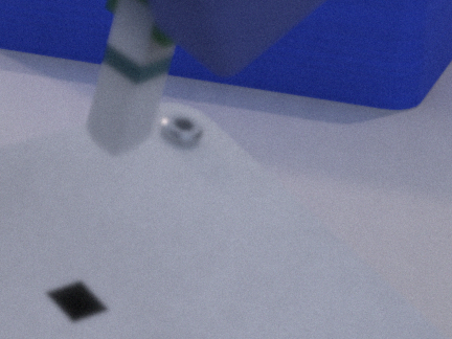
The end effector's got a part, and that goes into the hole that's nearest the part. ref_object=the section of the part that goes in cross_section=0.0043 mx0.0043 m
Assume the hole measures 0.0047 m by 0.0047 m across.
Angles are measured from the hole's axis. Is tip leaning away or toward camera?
toward
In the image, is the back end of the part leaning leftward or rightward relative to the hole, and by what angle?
Leftward, 2.3°
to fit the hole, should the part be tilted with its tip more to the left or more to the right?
left
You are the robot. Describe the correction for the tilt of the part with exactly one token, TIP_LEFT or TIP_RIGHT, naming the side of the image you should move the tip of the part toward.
TIP_LEFT
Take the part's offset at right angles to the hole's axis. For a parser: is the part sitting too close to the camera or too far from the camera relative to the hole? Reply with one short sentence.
It is too far from the camera.
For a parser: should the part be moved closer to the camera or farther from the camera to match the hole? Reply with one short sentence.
It should be moved closer to the camera.
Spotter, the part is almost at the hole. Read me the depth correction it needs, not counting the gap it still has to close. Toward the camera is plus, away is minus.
+0.7 mm
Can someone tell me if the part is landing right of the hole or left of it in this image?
It's landing left of it.
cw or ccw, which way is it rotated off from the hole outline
ccw
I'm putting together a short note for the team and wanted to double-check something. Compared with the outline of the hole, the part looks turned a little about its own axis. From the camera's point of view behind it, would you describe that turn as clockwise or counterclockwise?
Counterclockwise
